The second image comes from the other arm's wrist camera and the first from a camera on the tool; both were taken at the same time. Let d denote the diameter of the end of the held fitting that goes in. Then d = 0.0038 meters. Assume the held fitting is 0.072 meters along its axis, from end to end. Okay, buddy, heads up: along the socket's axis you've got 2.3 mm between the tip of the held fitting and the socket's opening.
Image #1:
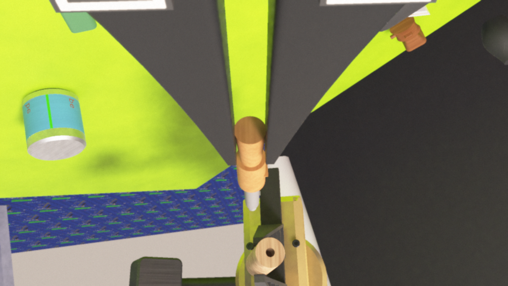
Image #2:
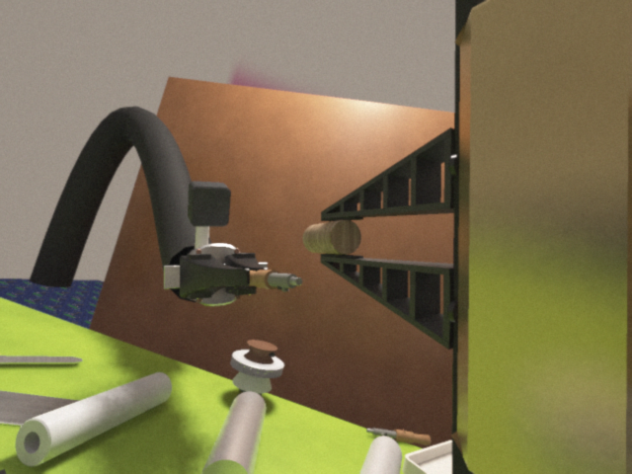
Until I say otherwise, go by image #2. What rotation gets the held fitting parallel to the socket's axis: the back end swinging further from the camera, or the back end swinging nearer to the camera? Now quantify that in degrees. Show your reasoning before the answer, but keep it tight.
Tip at (299, 281)
50 mm back along its center line: (262, 279)
If it were straight, that would be at (274, 273)
The difference has a component of 11.9 px nearer to the camera
At about 1.62 px/mm, that's 11.9 / 1.62 = 7.3 mm
Its back end leans asin(7.3 / 50) = 8° that way, so its tip points further from the camera
Answer: further, 8 deg

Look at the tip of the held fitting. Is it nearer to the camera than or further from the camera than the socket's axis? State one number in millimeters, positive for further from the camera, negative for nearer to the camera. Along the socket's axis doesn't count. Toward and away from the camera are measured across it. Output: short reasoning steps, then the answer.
Image #2: tip at (299, 281), socket at (316, 238)
Image #1: tip at (252, 207), socket at (270, 252)
Let g be the gap along the axis, d the offset away from image #2's camera, and s the offset downward in image #2
s ≈ 20.9 mm
In image #2 it looks 9.3 mm out along the axis: 0.35 g - 0.92 d + 0.18 s = 9.3
In image #1 it looks 7.7 mm out along the axis: 0.26 g + 0.8 d + 0.54 s = 7.7
Solving: g = 2.2 mm, d = -5.2 mm
Answer: -5.2

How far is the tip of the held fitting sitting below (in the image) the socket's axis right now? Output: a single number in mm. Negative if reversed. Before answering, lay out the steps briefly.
Tip at (299, 281), socket at (316, 238)
Gap along the axis ≈ 2.3 mm
Pushed straight in, it lands at (300, 282)
Its miss has a component of 44.8 px toward the bottom of the picture
Scale that way ≈ 2.15 px/mm
Offset = 44.8 / 2.15 = 20.8 mm
Answer: 20.8
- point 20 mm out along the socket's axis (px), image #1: (279, 243)
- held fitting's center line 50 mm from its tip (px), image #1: (250, 160)
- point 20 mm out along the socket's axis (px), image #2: (303, 239)
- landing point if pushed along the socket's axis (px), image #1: (251, 208)

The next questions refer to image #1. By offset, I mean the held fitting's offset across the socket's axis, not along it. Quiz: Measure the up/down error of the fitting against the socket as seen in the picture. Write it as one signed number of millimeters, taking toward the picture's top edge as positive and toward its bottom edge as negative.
+19.7 mm

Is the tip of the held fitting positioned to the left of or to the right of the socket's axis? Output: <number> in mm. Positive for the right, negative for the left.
-8.5
